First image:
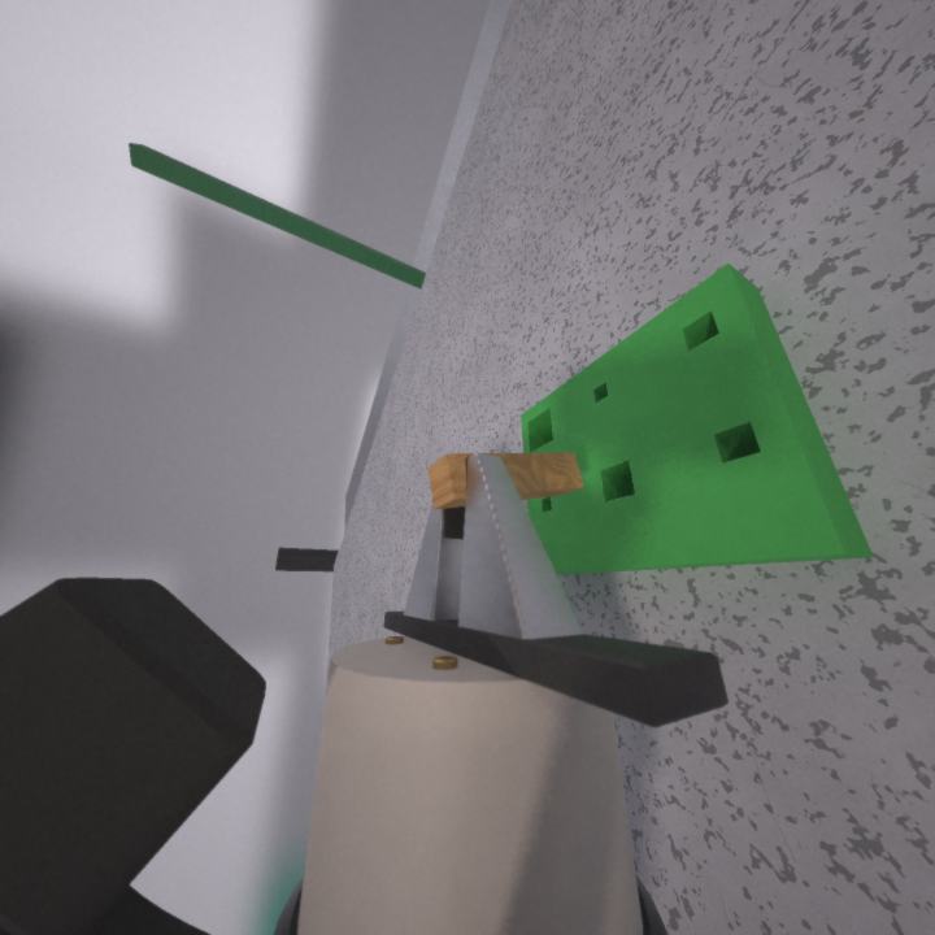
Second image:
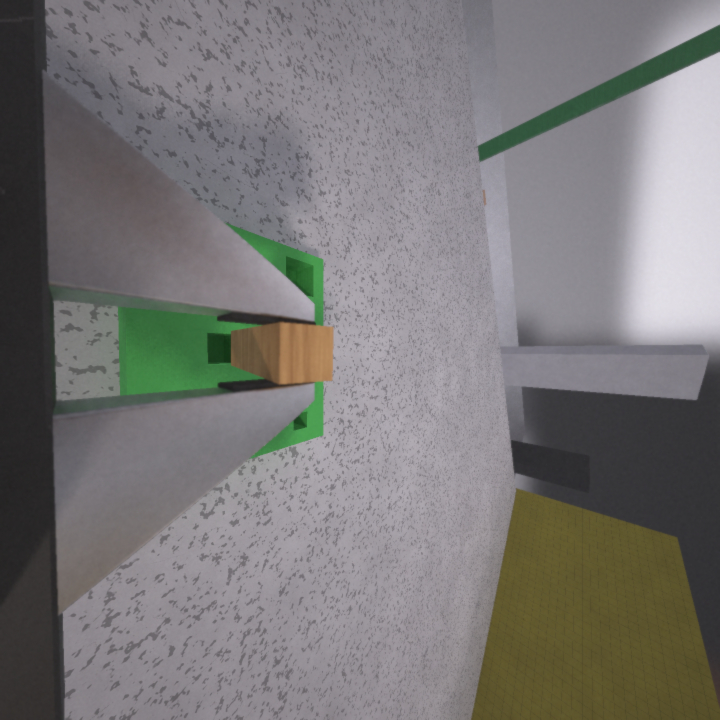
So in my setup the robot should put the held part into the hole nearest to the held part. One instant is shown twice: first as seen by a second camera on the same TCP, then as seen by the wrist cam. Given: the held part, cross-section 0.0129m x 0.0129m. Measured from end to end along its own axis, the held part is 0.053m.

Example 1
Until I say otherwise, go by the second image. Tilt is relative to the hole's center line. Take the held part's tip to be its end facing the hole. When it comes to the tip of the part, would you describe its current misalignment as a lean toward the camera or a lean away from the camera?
Away

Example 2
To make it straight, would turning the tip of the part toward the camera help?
Yes

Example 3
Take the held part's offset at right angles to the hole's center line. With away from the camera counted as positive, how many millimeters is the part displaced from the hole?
-1.5 mm

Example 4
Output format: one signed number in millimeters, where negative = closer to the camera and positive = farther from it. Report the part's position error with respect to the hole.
-1.5

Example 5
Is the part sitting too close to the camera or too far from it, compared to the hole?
Too close
